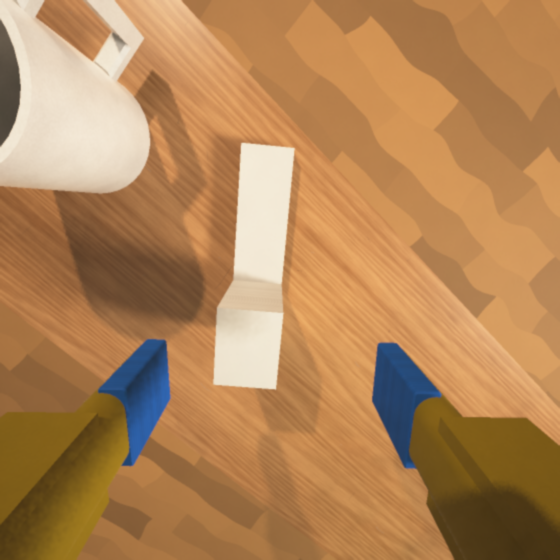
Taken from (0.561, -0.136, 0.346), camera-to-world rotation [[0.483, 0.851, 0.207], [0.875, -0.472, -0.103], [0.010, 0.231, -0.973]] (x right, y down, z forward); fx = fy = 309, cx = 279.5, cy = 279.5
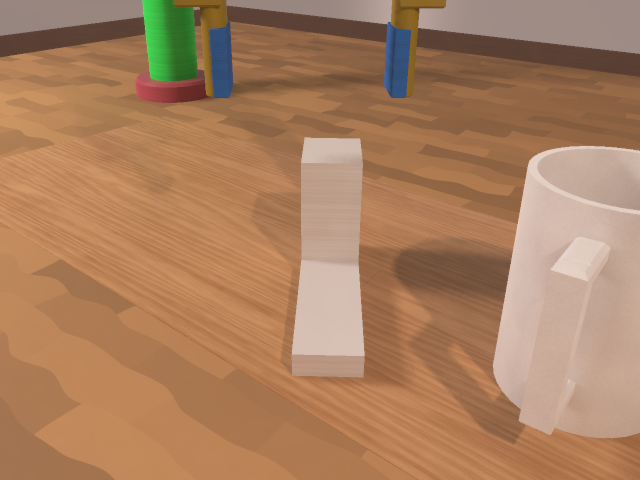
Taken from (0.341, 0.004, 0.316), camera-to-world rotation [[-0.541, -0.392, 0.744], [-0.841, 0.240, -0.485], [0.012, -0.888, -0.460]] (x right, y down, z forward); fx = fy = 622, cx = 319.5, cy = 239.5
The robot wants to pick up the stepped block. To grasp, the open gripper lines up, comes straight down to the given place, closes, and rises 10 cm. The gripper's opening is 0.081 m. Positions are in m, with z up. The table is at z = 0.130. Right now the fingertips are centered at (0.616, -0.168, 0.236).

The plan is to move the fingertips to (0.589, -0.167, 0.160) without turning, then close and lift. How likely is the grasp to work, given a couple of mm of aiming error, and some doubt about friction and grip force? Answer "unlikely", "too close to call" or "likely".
too close to call

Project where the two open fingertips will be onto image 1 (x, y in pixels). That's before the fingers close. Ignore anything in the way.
(187, 271) and (319, 273)

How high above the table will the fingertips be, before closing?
0.030 m
